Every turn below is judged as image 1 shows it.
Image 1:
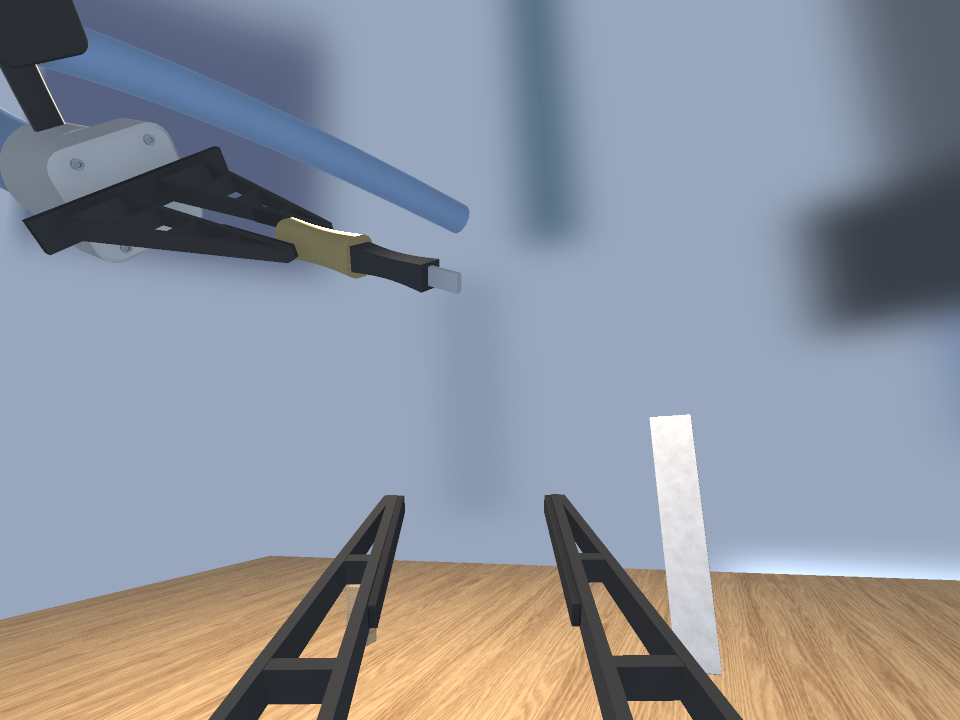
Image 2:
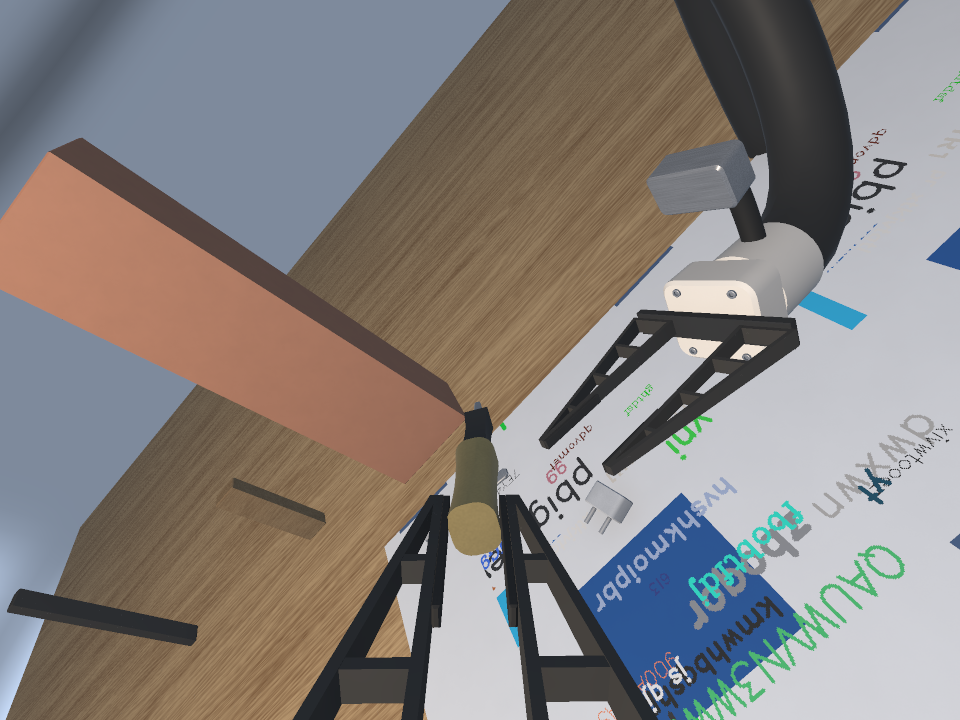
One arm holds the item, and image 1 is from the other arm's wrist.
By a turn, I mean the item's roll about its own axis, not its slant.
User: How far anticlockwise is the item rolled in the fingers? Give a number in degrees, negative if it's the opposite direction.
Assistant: -15
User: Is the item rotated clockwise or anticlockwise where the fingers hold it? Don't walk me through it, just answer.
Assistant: clockwise
